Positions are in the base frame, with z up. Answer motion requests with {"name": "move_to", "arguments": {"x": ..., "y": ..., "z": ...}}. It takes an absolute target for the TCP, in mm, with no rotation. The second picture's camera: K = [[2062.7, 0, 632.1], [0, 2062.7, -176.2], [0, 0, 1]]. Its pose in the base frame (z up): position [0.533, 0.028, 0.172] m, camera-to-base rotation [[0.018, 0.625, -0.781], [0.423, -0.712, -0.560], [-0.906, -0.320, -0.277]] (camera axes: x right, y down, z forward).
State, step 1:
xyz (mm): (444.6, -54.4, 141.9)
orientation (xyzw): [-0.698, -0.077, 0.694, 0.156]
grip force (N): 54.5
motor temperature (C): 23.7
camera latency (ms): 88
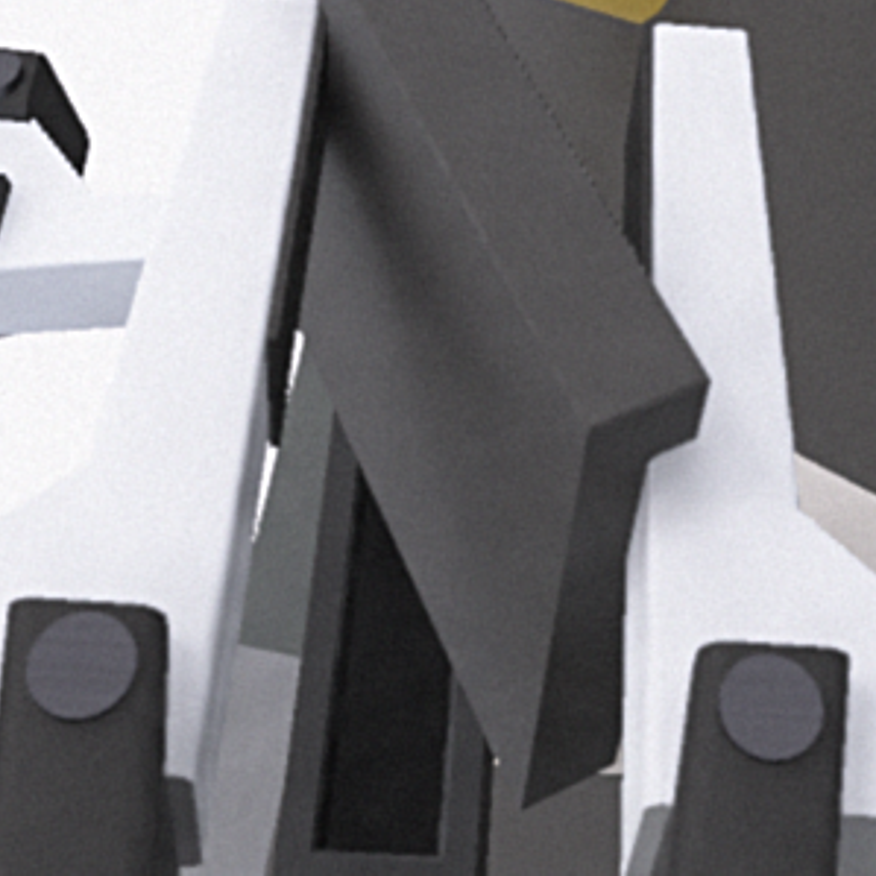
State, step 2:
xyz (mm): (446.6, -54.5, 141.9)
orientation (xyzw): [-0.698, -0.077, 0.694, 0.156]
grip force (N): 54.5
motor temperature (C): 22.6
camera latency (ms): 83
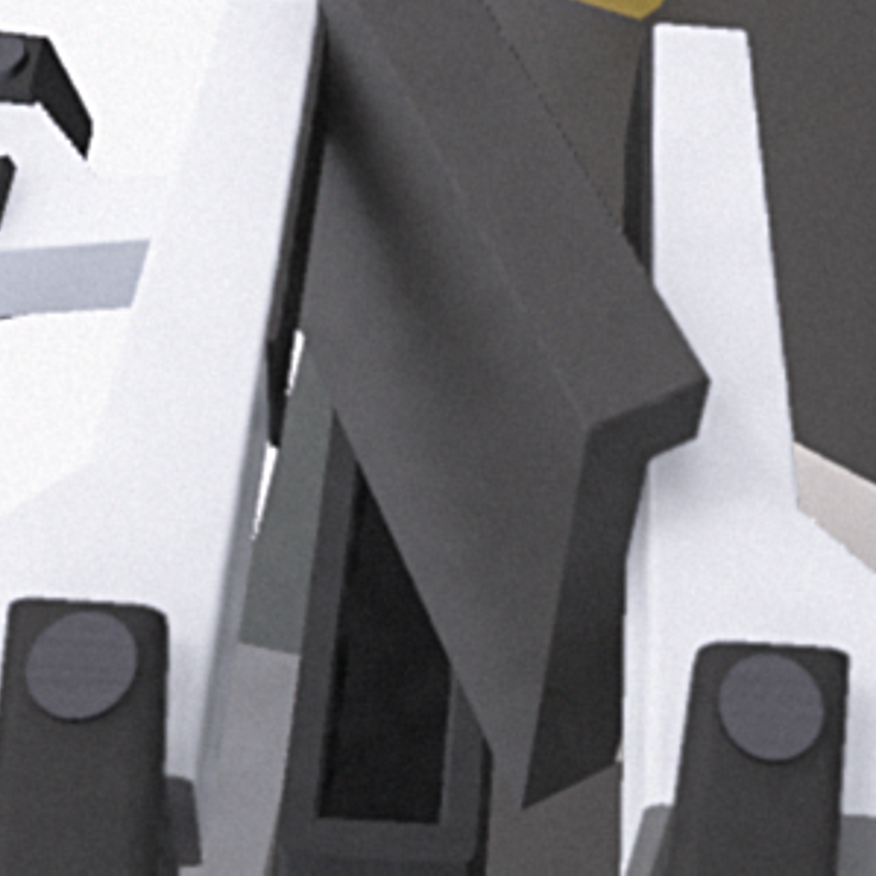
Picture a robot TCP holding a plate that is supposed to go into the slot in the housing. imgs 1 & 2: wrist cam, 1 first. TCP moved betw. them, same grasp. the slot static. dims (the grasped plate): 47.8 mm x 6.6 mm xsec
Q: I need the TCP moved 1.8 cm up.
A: {"name": "move_to", "arguments": {"x": 446.6, "y": -54.5, "z": 159.9}}
